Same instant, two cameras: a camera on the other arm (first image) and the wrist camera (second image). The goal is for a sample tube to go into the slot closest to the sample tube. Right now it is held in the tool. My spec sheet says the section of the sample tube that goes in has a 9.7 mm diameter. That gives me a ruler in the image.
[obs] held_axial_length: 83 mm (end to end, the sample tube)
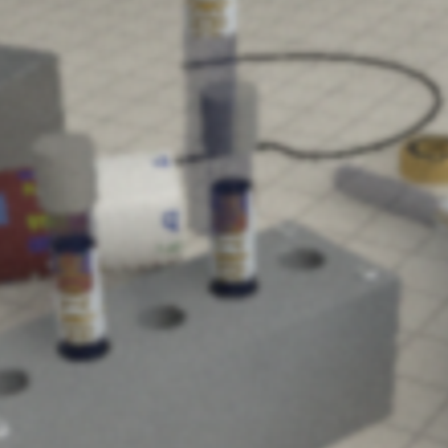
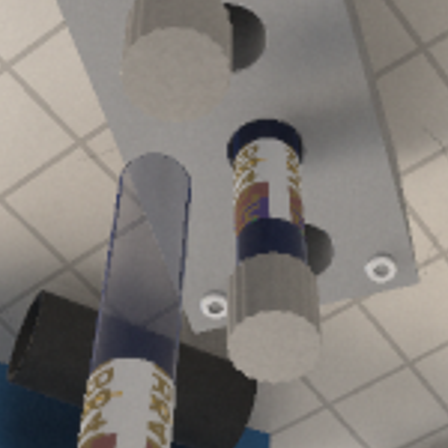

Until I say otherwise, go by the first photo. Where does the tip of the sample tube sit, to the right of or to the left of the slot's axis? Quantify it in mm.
11 mm right
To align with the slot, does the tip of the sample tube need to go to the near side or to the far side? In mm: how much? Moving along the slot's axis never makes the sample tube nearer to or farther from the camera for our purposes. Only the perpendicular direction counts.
6 mm to the far side
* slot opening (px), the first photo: x=160, y=316
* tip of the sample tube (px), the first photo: x=210, y=227
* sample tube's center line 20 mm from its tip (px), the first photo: x=210, y=135
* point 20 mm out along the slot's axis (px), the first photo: x=155, y=234
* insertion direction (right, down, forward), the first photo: [0.07, 0.80, 0.59]
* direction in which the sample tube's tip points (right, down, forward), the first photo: [0.05, 0.79, 0.61]
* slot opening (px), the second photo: x=227, y=39
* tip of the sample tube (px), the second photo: x=155, y=180
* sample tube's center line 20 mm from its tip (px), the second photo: x=144, y=272
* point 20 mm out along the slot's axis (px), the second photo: x=228, y=107
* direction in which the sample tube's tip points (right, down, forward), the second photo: [0.09, -0.73, 0.68]
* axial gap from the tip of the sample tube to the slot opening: 24 mm
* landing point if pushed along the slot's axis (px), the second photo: x=162, y=91
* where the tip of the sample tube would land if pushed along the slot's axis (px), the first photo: x=213, y=328
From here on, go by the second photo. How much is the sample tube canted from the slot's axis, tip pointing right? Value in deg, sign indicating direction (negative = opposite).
2
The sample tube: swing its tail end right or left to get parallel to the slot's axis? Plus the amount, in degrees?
2 deg right
